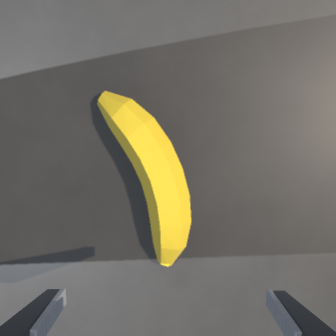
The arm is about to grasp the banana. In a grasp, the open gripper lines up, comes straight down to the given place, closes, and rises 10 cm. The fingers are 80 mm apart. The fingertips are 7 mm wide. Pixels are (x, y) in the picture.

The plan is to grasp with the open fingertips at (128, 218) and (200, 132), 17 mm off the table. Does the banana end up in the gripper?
No.
